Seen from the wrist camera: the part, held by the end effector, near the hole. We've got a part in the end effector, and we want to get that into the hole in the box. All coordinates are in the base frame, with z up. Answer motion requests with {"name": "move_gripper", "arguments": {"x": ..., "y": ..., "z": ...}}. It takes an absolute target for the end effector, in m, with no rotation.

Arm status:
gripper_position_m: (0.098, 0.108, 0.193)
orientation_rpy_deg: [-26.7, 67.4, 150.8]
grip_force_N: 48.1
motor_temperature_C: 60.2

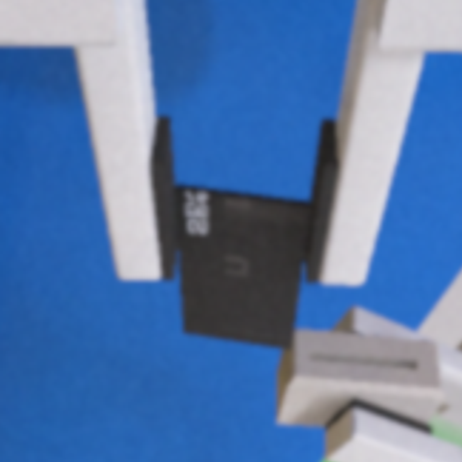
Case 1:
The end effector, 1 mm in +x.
{"name": "move_gripper", "arguments": {"x": 0.099, "y": 0.108, "z": 0.193}}
